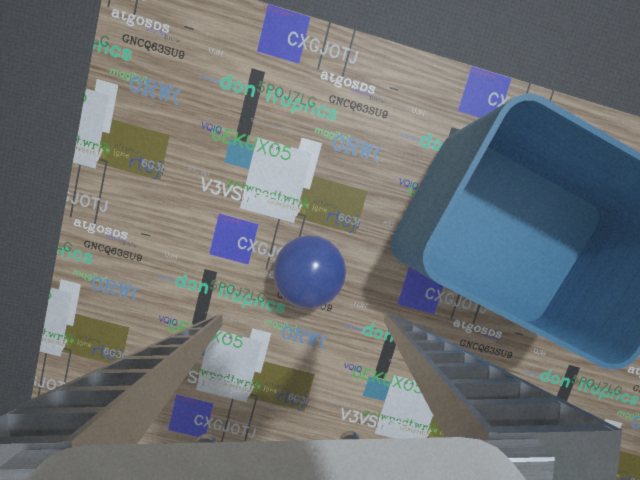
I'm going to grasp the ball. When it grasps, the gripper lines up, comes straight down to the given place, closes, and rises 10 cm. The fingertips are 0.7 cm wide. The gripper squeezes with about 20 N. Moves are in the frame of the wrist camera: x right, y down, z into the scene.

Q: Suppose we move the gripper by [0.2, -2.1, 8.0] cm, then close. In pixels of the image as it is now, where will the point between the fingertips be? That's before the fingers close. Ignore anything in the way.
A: [310, 271]

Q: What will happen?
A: It's held firmly, and lifts cleanly.

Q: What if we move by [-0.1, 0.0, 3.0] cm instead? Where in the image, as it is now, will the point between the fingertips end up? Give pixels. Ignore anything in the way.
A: [304, 306]

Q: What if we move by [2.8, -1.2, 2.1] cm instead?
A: [342, 293]
